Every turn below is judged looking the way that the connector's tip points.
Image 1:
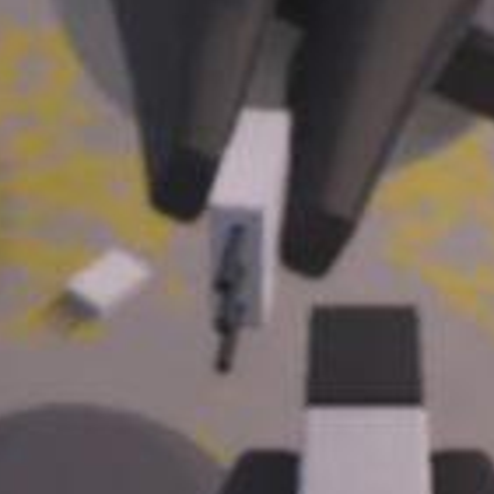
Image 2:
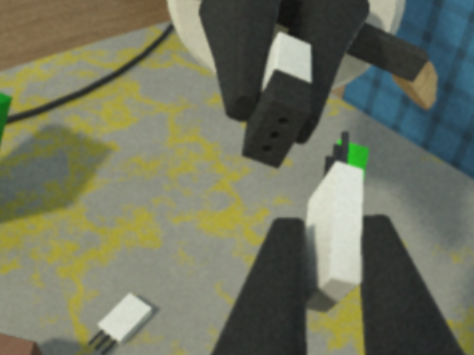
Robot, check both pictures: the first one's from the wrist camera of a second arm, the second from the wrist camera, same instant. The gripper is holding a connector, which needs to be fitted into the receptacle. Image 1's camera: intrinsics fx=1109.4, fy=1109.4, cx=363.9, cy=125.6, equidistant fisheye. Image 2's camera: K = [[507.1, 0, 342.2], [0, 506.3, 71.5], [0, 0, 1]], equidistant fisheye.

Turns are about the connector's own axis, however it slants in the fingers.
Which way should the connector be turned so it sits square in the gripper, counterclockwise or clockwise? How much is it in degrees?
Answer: counterclockwise, 25 degrees
